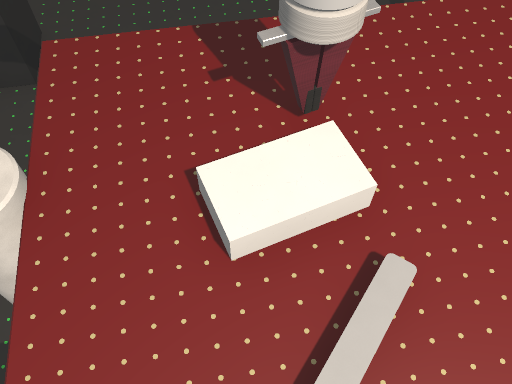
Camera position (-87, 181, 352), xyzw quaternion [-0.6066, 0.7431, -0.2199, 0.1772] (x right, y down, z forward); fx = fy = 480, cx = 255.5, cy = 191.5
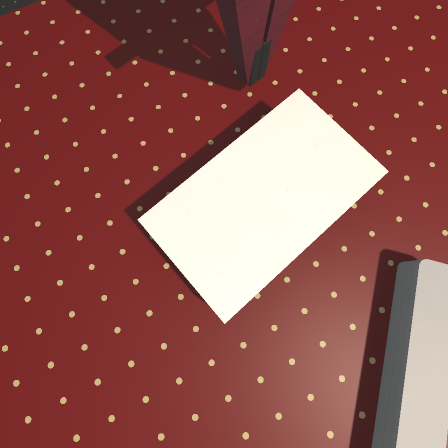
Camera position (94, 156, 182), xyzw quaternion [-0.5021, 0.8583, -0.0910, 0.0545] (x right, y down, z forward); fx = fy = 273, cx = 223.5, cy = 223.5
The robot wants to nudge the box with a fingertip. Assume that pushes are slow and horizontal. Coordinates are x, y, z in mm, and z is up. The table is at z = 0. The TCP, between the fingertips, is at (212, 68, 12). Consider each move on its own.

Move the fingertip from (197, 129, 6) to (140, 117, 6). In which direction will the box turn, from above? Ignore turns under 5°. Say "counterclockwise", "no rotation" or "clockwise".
no rotation

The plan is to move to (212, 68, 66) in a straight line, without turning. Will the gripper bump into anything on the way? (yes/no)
no

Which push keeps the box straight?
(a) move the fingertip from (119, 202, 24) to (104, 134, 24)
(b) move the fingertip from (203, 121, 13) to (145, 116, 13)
(b)

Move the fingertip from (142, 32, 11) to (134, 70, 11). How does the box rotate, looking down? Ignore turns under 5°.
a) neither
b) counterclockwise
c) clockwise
a

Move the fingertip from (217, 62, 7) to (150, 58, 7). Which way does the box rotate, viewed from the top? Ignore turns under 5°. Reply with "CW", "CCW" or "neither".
CW

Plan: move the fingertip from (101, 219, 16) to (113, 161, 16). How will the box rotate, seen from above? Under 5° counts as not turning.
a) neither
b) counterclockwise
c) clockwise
a

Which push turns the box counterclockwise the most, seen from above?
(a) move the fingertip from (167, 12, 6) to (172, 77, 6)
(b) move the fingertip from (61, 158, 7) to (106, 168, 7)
(a)

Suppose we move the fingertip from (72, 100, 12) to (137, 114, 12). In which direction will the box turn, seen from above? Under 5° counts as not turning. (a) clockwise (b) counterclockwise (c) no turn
c

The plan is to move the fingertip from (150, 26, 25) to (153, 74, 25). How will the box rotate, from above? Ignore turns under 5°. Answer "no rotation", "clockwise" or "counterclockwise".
counterclockwise

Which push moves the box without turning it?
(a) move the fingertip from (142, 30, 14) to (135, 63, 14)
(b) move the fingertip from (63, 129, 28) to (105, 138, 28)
(a)
